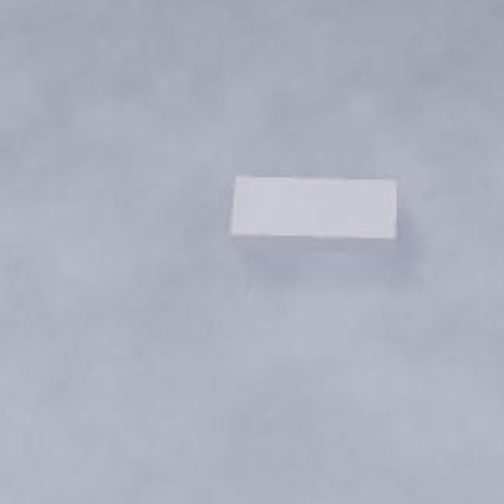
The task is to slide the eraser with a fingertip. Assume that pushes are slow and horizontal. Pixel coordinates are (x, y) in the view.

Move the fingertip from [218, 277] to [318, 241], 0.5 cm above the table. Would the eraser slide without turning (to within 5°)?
Yes
